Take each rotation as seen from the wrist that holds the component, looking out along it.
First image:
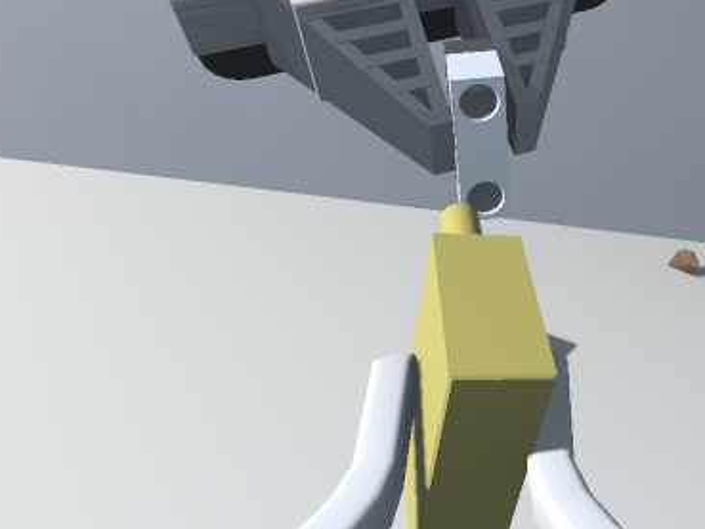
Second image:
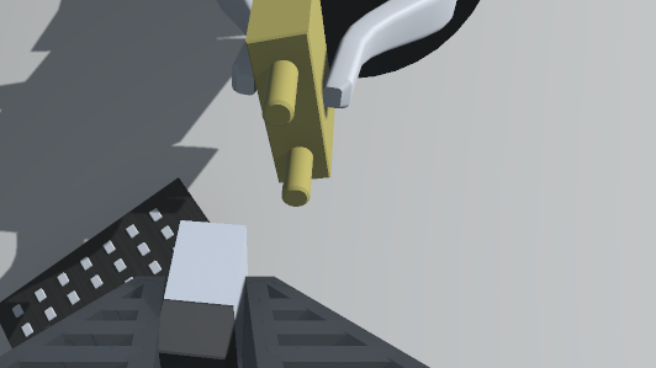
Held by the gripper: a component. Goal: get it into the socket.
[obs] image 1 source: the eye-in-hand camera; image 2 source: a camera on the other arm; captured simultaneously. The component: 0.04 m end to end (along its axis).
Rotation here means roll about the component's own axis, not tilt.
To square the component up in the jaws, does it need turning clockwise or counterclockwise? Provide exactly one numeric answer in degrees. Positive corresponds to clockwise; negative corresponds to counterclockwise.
-12
